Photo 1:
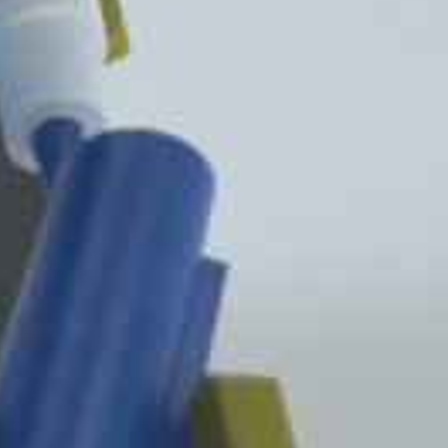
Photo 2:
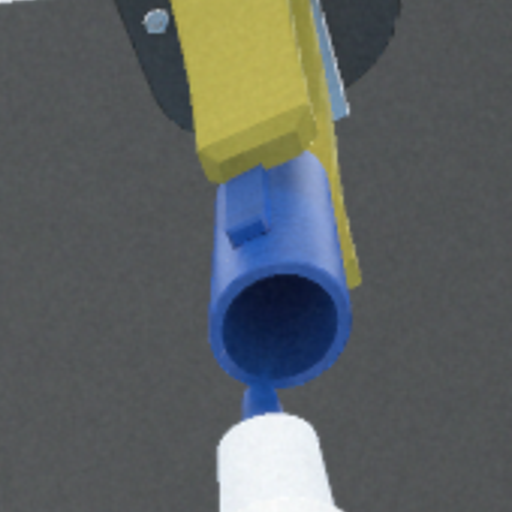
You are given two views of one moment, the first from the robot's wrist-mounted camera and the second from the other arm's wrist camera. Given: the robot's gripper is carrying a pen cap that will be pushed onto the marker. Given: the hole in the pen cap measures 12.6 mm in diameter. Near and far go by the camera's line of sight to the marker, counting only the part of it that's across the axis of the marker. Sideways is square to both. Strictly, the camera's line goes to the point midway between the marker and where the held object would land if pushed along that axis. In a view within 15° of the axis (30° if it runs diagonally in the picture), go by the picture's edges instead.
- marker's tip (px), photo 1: x=65, y=192
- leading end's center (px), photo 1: x=135, y=185
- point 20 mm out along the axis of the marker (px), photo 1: x=89, y=336
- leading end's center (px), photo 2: x=279, y=328
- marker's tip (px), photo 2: x=259, y=394
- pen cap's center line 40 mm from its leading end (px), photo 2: x=272, y=208
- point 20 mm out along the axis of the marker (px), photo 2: x=243, y=281
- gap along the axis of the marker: 3 mm
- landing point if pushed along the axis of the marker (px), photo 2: x=282, y=347
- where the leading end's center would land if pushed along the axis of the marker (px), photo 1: x=130, y=163
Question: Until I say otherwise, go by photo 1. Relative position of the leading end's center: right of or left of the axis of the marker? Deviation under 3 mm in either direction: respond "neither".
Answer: right
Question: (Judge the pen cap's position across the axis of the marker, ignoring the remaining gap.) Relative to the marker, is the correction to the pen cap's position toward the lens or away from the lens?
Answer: Away from the lens
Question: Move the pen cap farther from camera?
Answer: Yes
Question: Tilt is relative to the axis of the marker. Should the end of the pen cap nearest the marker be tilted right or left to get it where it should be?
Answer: left
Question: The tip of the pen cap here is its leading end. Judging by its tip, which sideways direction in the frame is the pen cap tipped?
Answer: Right
